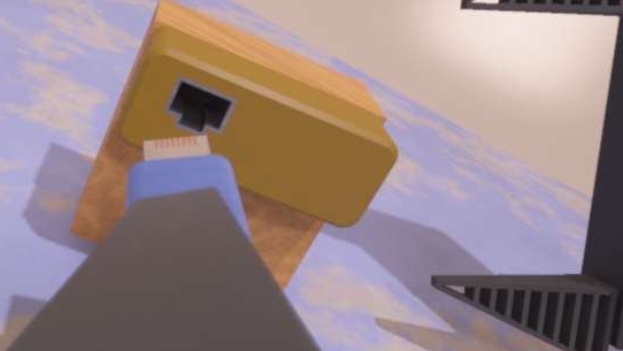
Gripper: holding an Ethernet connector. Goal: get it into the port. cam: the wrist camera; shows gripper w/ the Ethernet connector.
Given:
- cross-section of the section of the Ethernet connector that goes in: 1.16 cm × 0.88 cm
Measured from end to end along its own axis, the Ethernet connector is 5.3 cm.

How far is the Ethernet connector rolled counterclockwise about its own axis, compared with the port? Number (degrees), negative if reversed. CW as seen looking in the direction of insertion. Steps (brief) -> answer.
Across its tip, its midline runs from [145, 156] to [207, 151]
Matched to the port, that would run from [147, 143] to [204, 164]
So it's rolled about 27° counterclockwise
Answer: 27
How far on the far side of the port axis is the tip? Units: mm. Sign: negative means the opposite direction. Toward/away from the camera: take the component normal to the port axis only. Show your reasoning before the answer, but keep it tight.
Tip at [176, 153], port at [200, 105]
Gap along the axis ≈ 29.0 mm
Pushed straight in, it lands at [179, 101]
Its miss has a component of 3.9 px toward the camera
Scale that way ≈ 4.26 px/mm
Offset = 3.9 / 4.26 = 0.9 mm
Answer: -0.9
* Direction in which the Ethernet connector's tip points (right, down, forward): [-0.04, -0.47, 0.88]
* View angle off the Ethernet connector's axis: 25°
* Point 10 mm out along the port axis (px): [200, 121]
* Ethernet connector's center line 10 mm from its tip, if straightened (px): [175, 177]
